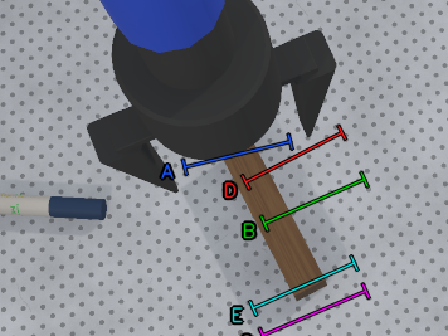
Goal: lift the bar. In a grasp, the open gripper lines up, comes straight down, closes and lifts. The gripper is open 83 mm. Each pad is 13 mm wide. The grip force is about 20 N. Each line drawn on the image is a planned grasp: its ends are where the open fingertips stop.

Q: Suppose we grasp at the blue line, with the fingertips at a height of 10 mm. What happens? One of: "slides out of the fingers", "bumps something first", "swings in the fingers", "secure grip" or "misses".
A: secure grip
